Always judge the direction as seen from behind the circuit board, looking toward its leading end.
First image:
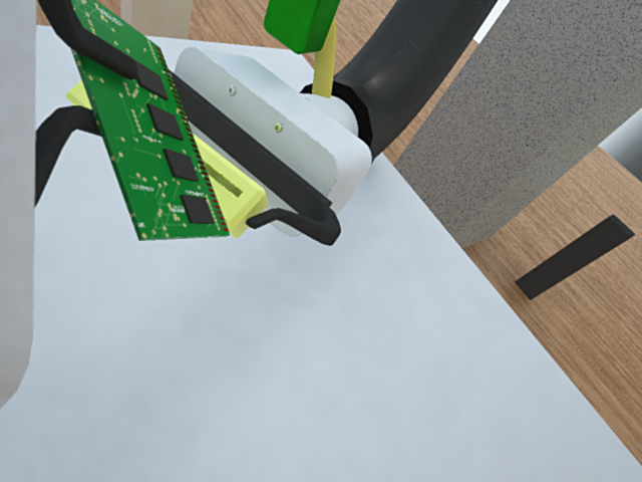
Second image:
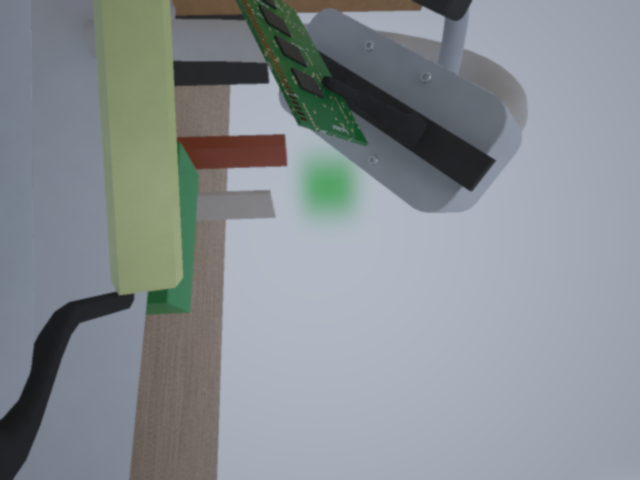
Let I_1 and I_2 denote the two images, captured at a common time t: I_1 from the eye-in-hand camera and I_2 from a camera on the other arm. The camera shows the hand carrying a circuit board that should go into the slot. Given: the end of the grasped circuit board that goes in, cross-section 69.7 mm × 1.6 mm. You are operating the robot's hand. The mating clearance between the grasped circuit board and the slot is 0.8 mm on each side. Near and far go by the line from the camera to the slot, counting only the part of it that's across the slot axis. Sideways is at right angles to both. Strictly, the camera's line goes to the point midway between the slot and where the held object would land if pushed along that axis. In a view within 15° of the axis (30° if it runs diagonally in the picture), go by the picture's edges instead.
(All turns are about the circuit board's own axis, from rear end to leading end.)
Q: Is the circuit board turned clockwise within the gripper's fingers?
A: no

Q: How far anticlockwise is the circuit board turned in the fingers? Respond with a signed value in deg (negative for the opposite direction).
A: 23
